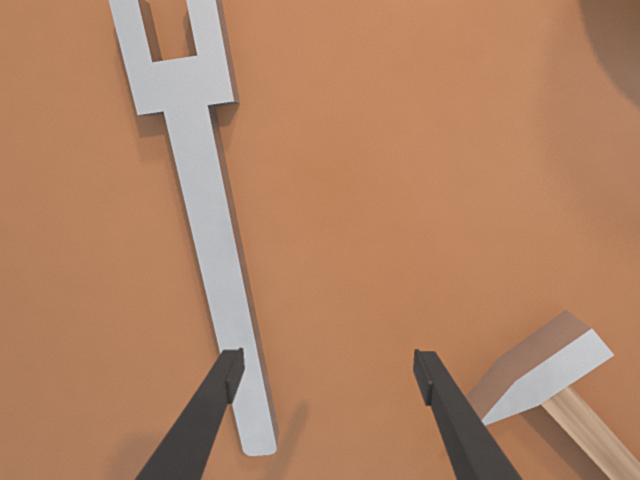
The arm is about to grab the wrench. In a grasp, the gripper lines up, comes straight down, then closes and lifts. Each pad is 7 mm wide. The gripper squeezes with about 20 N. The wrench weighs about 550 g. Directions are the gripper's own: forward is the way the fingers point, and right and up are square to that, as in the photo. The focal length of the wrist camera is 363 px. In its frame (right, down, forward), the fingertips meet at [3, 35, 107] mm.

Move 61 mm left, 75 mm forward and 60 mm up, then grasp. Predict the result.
The fingers miss it, and close on air.

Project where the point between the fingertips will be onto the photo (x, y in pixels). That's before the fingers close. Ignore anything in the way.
[193, 145]

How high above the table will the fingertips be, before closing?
18 mm
